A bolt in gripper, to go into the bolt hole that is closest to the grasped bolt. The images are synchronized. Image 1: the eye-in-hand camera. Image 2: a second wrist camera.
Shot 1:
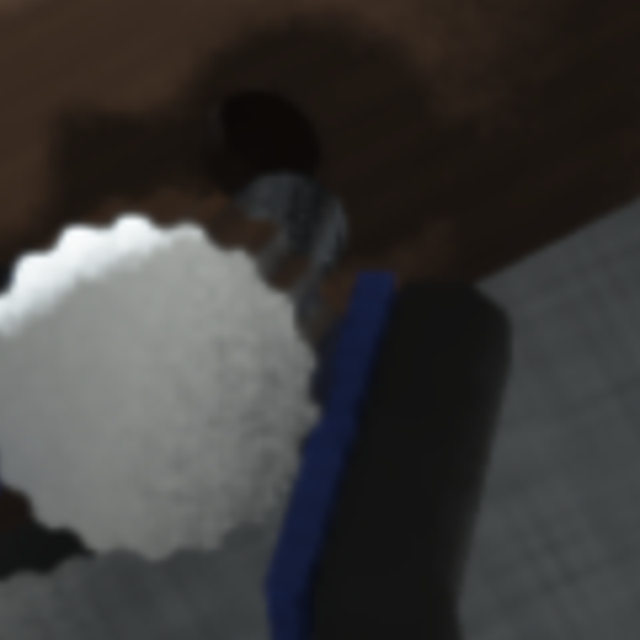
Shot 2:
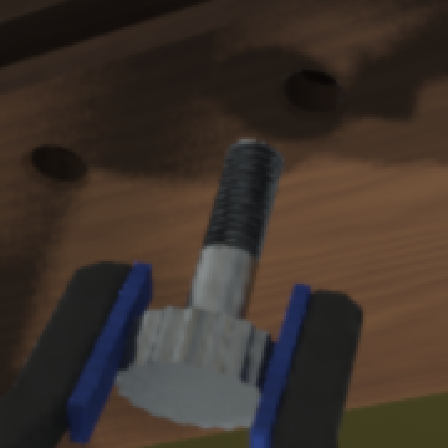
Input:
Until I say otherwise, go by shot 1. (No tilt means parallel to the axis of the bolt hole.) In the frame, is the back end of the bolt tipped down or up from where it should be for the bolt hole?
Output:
up
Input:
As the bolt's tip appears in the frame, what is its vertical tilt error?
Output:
Tip tilted down
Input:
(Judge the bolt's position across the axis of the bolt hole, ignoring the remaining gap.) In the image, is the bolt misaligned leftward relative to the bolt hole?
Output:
No
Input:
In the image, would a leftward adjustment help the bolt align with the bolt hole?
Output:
Yes
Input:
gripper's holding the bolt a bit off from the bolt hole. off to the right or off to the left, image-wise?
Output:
to the right
